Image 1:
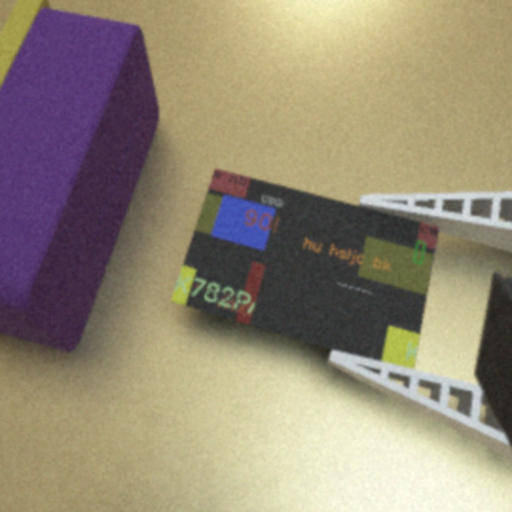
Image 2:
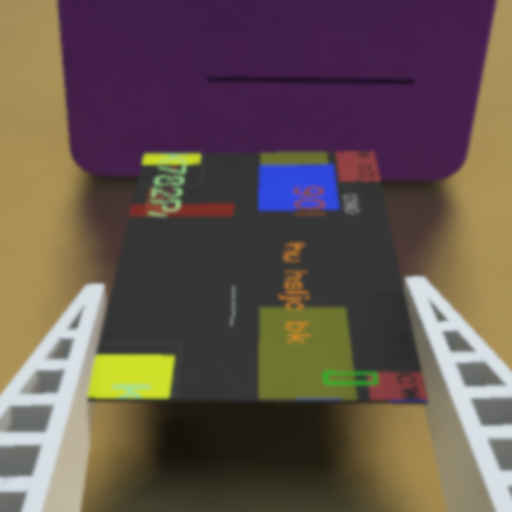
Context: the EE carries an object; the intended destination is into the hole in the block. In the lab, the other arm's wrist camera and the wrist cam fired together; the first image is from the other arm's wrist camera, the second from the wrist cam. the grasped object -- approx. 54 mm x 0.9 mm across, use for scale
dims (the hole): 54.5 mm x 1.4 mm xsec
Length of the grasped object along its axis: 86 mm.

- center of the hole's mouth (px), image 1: (118, 172)
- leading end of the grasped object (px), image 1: (193, 231)
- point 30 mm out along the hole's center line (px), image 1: (193, 189)
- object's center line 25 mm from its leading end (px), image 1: (258, 250)
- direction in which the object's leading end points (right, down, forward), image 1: [-0.95, -0.25, 0.18]
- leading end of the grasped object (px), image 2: (258, 154)
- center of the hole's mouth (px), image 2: (310, 80)
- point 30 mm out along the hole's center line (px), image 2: (320, 127)
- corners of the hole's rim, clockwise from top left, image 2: (210, 76), (410, 79), (410, 84), (210, 81)
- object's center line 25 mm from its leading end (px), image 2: (257, 207)
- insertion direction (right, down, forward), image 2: [0.03, -0.56, 0.83]
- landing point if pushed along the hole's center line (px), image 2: (254, 98)
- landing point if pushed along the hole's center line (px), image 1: (108, 211)
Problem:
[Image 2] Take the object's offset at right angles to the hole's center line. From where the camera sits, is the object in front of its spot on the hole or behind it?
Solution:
behind
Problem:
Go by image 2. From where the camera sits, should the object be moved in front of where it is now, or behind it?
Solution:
in front
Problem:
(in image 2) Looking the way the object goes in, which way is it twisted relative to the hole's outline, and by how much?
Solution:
Counterclockwise, 3°
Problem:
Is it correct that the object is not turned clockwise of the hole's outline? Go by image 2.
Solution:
Yes
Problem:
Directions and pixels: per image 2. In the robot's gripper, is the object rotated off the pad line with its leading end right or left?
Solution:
right
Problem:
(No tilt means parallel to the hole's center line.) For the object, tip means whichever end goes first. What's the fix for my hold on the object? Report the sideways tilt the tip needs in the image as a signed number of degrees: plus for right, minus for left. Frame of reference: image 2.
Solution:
-2°
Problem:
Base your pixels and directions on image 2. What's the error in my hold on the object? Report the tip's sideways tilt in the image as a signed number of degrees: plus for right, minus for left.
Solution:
2°
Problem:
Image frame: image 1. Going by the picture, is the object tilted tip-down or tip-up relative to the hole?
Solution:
tip-up
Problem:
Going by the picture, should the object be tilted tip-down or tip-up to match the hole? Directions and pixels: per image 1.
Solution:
tip-down
